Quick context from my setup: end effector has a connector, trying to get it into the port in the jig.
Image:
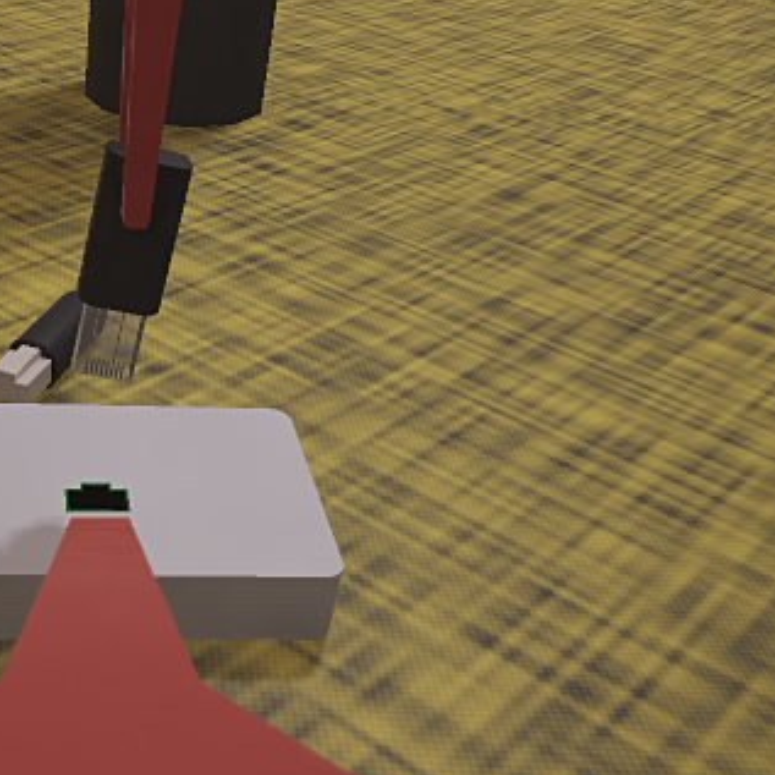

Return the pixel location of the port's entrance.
(97, 500)
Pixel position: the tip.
(101, 372)
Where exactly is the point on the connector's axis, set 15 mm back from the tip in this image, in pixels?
(117, 300)
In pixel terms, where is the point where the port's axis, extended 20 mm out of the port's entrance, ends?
(103, 417)
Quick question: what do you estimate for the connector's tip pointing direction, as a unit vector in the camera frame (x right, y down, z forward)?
[-0.20, 0.85, 0.48]
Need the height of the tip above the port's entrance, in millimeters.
26.8
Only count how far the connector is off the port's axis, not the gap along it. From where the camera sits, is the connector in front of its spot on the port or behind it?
behind
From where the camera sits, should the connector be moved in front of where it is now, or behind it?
in front
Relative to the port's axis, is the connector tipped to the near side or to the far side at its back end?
Far side
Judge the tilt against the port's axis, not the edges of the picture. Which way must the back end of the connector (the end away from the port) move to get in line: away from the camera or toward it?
Toward it
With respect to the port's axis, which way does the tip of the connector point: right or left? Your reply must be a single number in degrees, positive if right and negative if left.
-8
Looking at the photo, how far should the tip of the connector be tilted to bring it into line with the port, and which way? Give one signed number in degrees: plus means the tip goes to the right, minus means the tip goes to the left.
8°
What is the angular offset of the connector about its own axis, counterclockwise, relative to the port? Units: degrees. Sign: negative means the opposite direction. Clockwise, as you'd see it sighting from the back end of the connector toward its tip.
-2
